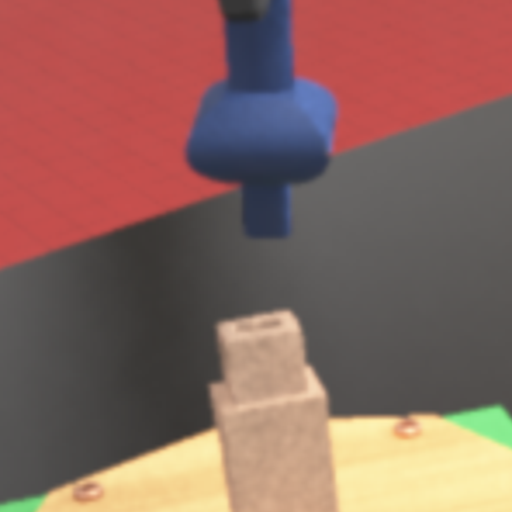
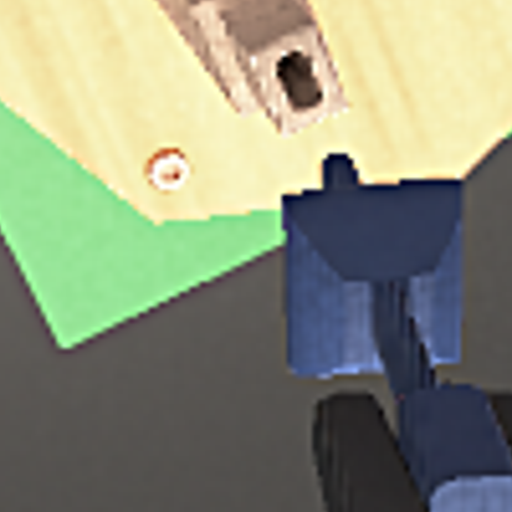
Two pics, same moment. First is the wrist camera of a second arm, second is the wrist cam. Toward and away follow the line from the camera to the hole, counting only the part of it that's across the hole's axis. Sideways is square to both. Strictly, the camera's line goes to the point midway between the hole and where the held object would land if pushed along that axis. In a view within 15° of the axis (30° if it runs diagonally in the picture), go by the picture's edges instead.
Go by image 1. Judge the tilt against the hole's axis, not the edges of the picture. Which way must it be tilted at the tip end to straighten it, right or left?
right

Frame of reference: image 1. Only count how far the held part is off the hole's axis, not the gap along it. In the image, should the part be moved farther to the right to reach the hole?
No

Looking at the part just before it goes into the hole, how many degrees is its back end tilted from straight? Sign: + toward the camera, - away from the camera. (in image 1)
+10°

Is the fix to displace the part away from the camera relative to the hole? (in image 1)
Yes

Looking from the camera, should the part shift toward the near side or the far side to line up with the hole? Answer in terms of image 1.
Far side

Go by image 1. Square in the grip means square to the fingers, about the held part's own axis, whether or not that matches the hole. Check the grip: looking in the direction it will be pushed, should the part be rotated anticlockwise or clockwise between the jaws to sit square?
It should be rotated clockwise between the jaws.

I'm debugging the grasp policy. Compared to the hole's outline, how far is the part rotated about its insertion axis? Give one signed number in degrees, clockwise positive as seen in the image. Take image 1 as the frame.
17°

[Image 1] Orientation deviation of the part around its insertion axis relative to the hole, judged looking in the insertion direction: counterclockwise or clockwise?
clockwise
